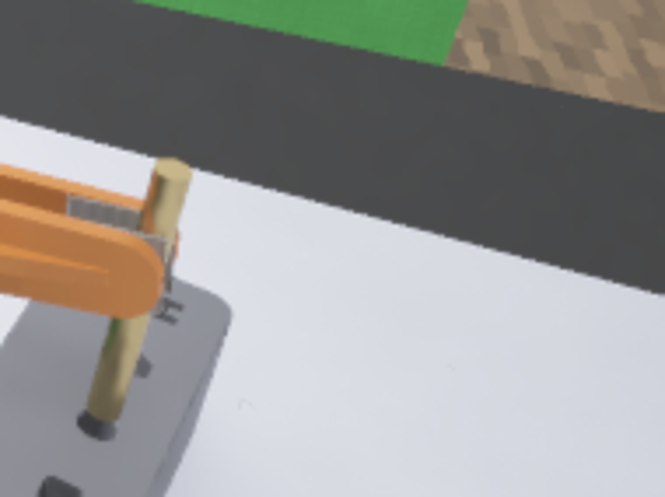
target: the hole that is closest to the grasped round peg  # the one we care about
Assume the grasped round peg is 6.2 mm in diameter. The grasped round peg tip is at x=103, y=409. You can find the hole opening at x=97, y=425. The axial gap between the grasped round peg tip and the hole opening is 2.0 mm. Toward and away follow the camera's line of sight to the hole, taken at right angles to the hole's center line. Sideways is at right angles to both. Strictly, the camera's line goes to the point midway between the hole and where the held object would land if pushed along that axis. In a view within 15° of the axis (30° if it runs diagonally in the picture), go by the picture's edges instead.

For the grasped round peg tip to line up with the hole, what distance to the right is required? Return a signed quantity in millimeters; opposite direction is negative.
-0.2
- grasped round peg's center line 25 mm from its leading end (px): x=135, y=300
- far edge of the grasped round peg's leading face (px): x=106, y=398
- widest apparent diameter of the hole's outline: 41 px
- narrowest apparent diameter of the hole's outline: 25 px
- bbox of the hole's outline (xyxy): [78, 411, 117, 439]
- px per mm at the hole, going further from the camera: 3.7
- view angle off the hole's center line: 49 deg
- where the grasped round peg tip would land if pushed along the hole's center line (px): x=101, y=417
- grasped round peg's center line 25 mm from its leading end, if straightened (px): x=136, y=300
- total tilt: 0 deg
